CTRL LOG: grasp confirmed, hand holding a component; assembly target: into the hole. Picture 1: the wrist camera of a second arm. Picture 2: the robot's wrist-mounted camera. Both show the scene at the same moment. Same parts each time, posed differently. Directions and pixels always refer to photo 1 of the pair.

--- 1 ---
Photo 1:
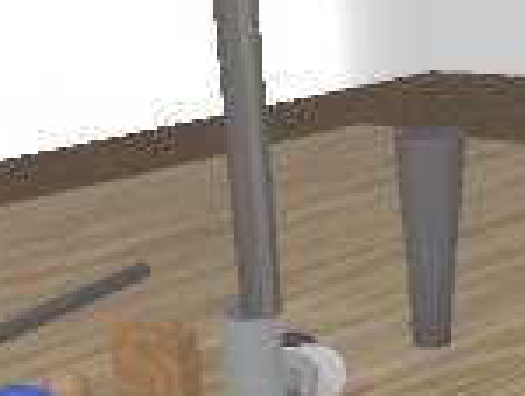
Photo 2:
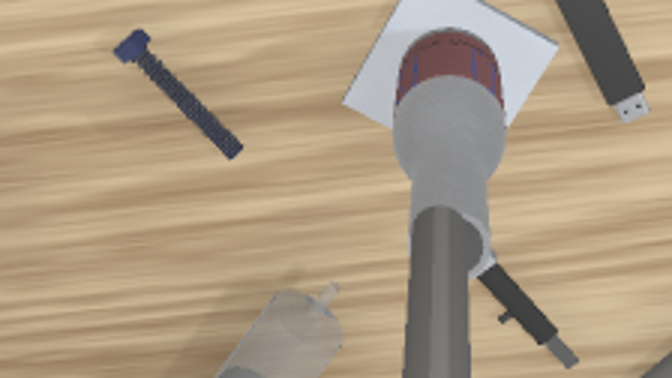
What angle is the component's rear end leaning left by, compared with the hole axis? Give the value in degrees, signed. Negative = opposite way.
0
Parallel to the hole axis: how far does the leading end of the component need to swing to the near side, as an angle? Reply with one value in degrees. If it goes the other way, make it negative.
0
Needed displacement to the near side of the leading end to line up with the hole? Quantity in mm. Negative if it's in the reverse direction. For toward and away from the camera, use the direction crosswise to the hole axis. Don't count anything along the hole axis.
-2.5
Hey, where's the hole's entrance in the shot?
[248, 310]
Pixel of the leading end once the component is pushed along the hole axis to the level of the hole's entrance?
[261, 312]

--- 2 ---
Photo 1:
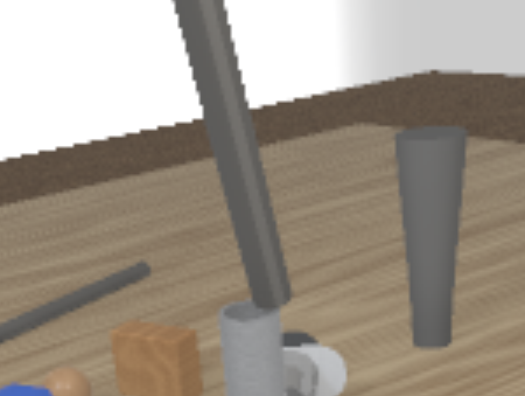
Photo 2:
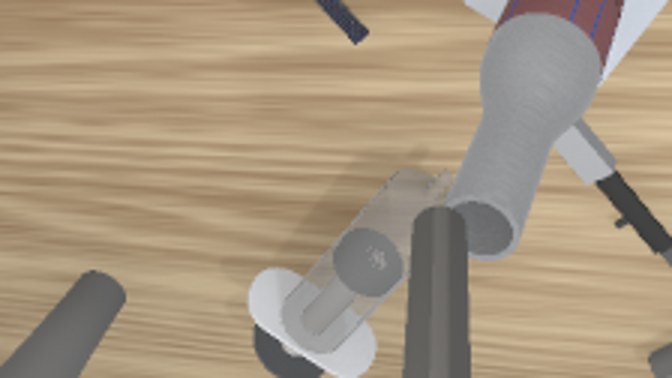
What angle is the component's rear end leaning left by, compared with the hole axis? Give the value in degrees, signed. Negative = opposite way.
8
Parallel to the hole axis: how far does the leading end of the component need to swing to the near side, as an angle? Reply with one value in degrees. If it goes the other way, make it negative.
19
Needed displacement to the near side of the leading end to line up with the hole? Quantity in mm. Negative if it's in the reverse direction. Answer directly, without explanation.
3.3
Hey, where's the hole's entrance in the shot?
[248, 310]
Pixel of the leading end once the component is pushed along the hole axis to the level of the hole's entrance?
[273, 304]

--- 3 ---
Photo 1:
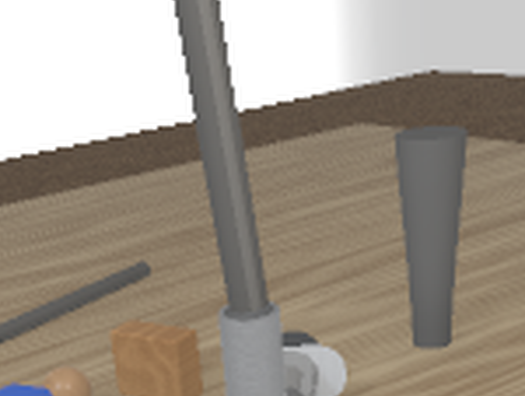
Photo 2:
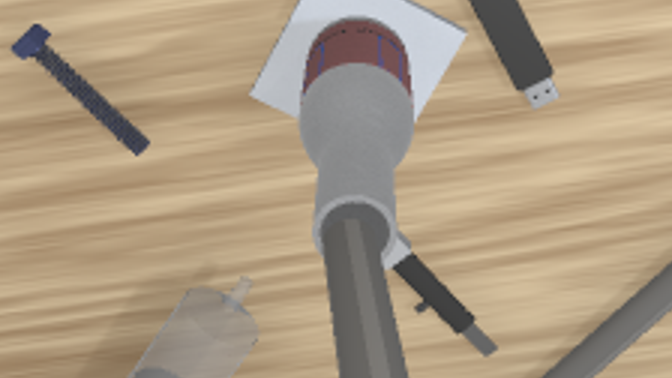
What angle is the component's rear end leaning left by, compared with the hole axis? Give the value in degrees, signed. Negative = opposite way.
4
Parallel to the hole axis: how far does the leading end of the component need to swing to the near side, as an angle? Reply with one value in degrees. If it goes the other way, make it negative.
3
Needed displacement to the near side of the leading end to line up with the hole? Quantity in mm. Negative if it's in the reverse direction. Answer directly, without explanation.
1.9
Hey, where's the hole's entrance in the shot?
[248, 310]
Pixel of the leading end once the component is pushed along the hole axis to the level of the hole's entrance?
[249, 307]
